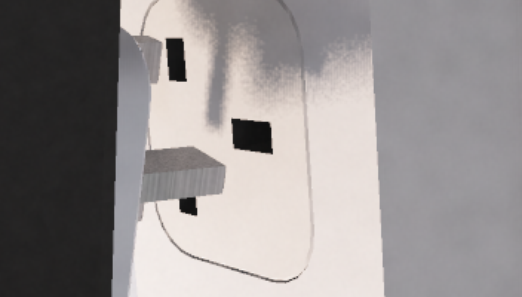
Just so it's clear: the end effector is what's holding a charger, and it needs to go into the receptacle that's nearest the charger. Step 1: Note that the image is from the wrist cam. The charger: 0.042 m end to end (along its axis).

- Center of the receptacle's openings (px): (219, 131)
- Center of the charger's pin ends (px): (181, 150)
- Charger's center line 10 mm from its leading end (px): (120, 156)
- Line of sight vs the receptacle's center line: 52.2°
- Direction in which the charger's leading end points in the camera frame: [0.91, -0.08, 0.41]
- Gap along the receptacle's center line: 12.0 mm
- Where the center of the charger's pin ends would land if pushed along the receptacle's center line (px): (245, 137)
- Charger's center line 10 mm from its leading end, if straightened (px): (123, 163)
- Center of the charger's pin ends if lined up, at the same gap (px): (155, 144)

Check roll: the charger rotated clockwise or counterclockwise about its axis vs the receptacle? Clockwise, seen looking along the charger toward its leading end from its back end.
Clockwise

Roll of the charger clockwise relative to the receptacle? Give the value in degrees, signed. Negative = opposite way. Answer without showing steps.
13.6

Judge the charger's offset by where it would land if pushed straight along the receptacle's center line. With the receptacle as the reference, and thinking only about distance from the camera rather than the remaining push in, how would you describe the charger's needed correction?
Further from the camera

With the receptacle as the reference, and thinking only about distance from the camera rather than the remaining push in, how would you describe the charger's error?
Closer to the camera than the target

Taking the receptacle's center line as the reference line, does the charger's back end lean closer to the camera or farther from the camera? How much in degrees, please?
Farther, 2.9°

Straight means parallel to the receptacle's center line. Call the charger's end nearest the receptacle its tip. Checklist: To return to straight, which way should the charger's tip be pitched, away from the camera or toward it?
The tip should be pitched 2.9° away from the camera.

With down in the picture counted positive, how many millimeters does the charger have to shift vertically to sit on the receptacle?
-1.6 mm

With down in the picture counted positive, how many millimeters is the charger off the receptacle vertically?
1.6 mm

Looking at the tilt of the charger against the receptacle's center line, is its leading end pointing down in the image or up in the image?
Down

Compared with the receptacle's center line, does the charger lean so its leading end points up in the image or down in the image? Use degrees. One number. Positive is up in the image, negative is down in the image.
-5.6
